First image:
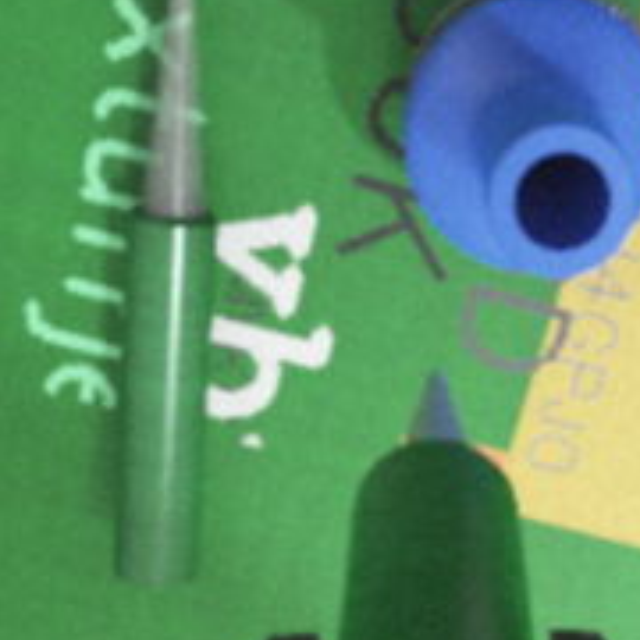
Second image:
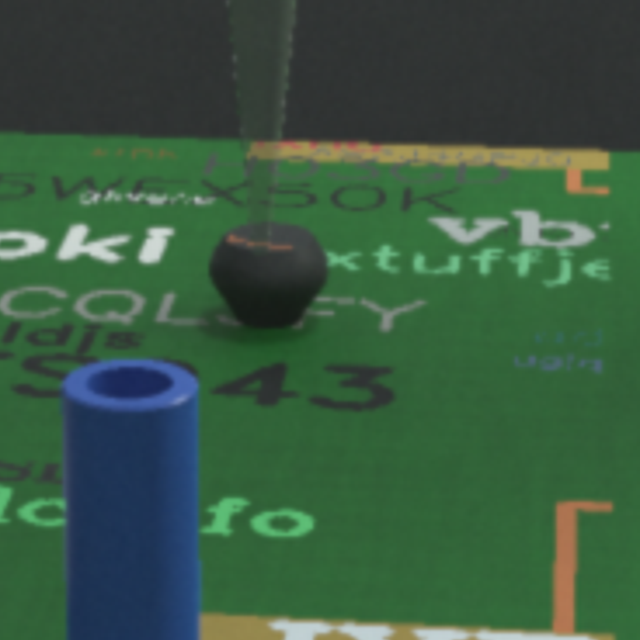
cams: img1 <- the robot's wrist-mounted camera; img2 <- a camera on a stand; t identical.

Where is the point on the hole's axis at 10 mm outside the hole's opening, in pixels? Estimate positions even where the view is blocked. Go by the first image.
x=568, y=219

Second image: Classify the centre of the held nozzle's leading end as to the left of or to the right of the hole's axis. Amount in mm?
right, 16.1 mm

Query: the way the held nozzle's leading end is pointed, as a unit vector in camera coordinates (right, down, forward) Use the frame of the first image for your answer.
[0.02, -0.47, 0.88]

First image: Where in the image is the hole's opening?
x=562, y=202

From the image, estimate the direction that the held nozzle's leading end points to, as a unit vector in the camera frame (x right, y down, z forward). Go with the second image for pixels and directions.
[0.01, 0.96, 0.28]

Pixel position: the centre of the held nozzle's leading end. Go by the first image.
x=436, y=379

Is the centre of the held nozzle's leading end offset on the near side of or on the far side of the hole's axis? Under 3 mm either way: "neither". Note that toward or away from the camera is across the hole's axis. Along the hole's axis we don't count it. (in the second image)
near side

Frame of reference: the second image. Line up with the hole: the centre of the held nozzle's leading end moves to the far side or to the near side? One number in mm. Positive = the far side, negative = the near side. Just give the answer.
12.1

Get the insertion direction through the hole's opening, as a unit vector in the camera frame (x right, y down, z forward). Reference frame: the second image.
[0.01, 0.96, 0.28]

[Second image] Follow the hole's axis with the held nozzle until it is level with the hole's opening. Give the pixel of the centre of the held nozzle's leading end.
x=260, y=418

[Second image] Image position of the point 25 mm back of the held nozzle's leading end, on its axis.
x=261, y=52

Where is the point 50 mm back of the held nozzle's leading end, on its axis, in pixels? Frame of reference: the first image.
x=436, y=555

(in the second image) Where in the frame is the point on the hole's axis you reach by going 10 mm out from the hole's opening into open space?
x=128, y=308

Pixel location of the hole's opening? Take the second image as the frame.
x=129, y=382

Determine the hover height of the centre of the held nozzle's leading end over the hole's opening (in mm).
21.4 mm

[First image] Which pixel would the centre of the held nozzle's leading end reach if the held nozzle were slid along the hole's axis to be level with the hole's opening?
x=435, y=328

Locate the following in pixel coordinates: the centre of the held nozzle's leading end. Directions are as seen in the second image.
x=260, y=252
